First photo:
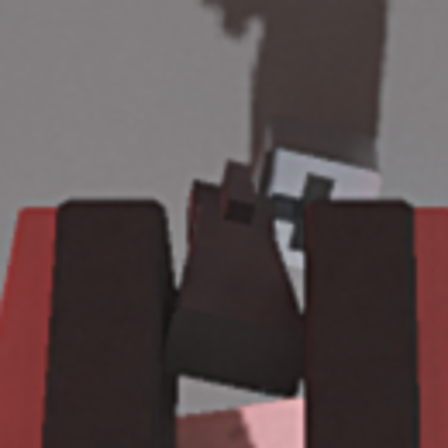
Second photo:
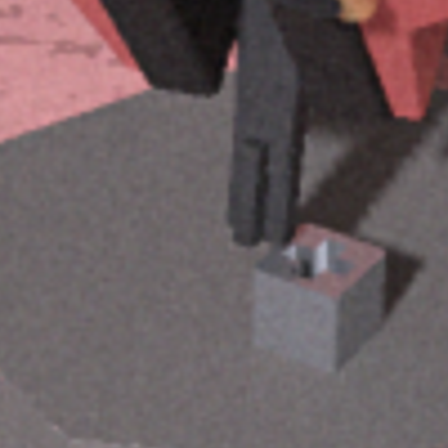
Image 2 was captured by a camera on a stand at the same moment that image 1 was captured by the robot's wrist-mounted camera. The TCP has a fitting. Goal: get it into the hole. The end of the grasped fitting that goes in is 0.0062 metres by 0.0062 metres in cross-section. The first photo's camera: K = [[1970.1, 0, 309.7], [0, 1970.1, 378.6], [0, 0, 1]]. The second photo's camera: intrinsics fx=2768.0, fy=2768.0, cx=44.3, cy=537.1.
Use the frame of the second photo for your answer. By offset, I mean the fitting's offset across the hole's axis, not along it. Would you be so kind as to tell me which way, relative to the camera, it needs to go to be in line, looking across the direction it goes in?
Toward the camera
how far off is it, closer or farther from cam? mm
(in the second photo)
farther, 3 mm
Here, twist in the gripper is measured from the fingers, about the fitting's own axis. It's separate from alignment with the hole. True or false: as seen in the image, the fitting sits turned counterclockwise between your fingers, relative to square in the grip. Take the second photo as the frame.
False
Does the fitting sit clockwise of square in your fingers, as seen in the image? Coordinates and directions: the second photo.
Yes
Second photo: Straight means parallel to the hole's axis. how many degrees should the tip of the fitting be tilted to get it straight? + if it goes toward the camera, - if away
-2°
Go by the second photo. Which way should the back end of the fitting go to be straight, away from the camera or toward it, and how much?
Toward the camera, 2 degrees.
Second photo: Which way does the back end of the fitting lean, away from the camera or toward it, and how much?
Away from the camera, 2 degrees.
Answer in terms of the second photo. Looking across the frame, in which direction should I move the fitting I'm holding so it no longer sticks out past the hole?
To the right.
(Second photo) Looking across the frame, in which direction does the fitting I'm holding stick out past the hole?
To the left.
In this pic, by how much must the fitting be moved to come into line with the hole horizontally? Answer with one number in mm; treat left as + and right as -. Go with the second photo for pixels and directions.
-5 mm
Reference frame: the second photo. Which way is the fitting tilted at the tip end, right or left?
Left
